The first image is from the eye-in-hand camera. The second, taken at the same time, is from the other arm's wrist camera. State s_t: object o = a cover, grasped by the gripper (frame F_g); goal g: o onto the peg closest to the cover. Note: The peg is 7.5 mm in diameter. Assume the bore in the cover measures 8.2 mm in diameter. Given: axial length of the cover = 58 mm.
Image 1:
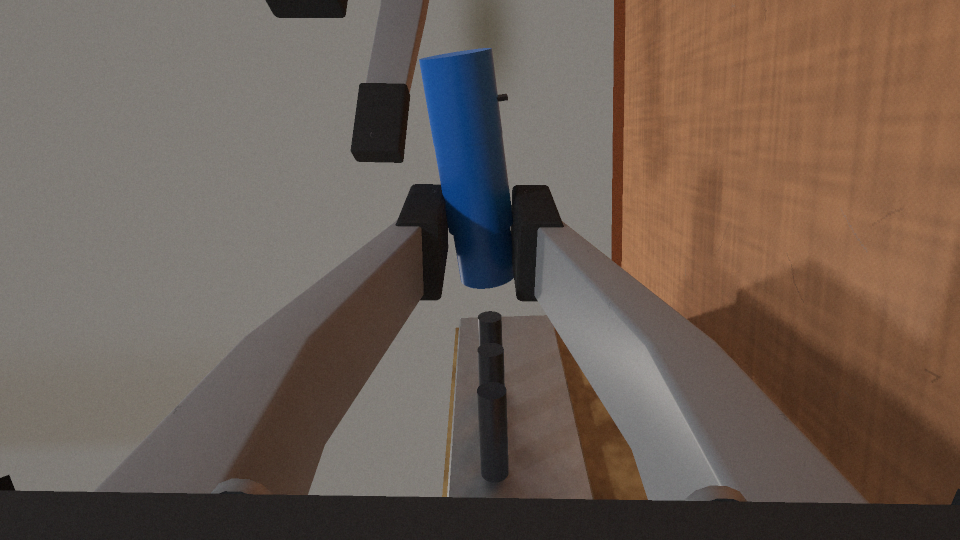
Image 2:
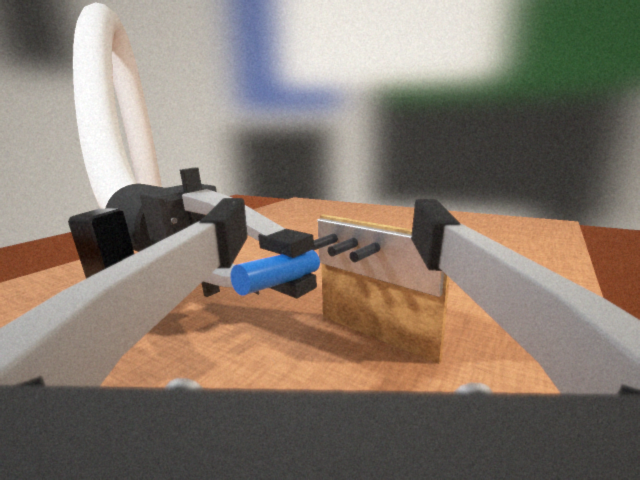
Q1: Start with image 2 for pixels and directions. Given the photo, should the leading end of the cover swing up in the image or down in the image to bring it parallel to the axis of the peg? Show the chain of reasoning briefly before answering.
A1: Leading end at (311, 260)
50 mm back along its center line: (251, 277)
If it were straight, that would be at (251, 285)
The difference has a component of 7.6 px up in the image
At about 1.78 px/mm, that's 7.6 / 1.78 = 4.3 mm
Its back end leans asin(4.3 / 50) = 5° that way, so its leading end points down in the image
So: Up

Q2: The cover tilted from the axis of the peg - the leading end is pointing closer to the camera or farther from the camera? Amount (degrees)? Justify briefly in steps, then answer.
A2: If it were straight, the cover would be seen about 47° from end-on
It's seen about 44° from end-on
Its back end leans 47 - 44 = 3° closer to the camera, so its leading end points farther from the camera
So: Farther, 3°

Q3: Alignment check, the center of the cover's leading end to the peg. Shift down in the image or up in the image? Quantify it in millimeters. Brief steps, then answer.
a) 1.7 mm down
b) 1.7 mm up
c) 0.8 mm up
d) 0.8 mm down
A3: Leading end at (311, 260), peg at (331, 251)
Gap along the axis ≈ 22.1 mm
Pushed straight on, it lands at (332, 252)
Its miss has a component of 1.1 px down in the image
Scale that way ≈ 1.41 px/mm
Offset = 1.1 / 1.41 = 0.8 mm
So: c

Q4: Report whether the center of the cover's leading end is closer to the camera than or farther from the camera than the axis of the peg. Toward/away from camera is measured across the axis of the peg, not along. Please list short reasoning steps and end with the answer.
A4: Image 2: leading end at (311, 260), peg at (331, 251)
Image 1: leading end at (488, 277), peg at (490, 349)
Let g be the gap along the axis, d the offset away from image 2's camera, and s the offset downward in image 2
s ≈ 0.8 mm
In image 2 it looks 14.5 mm out along the axis: 0.69 g + 0.72 d = 14.5
In image 1 it looks 19.6 mm out along the axis: 0.85 g - 0.46 d + 0.24 s = 19.6
Solving: g = 22.2 mm, d = -1.1 mm
So: Closer
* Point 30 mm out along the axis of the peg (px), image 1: (486, 252)
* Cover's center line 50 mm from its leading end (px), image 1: (460, 87)
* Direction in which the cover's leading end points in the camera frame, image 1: [0.15, 0.91, 0.38]
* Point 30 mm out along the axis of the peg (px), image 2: (301, 263)
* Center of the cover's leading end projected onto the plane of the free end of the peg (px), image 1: (491, 347)
